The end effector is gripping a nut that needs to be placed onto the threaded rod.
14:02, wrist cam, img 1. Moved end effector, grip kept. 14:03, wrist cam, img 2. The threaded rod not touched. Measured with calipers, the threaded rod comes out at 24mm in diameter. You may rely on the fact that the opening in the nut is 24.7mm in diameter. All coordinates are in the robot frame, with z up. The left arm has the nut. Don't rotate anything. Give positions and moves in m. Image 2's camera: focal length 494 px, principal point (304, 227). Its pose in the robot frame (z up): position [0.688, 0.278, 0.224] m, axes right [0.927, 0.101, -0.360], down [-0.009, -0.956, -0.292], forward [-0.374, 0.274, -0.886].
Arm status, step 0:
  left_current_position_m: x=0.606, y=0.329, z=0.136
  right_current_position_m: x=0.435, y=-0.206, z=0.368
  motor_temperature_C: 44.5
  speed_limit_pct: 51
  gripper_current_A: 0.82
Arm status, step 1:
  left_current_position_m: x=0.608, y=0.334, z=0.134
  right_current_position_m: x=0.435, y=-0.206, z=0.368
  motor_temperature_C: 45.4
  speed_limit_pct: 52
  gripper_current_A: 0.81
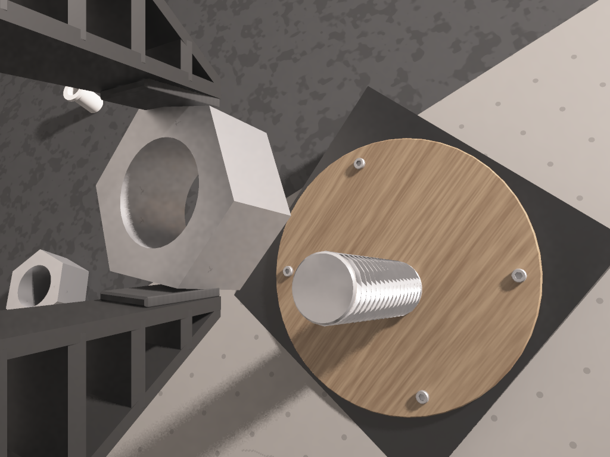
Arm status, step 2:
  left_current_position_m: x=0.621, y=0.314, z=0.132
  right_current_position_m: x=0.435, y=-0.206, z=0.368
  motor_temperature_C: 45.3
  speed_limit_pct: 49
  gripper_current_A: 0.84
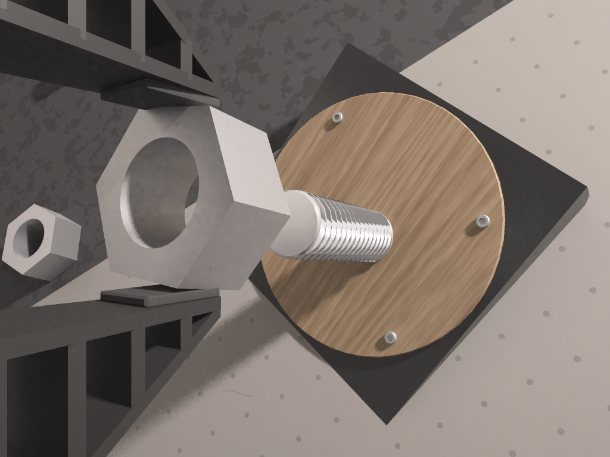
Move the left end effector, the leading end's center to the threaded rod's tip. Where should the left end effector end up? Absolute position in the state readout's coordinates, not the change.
x=0.621, y=0.323, z=0.090

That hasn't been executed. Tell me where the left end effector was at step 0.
x=0.606, y=0.329, z=0.136

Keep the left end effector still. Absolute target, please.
x=0.621, y=0.314, z=0.132
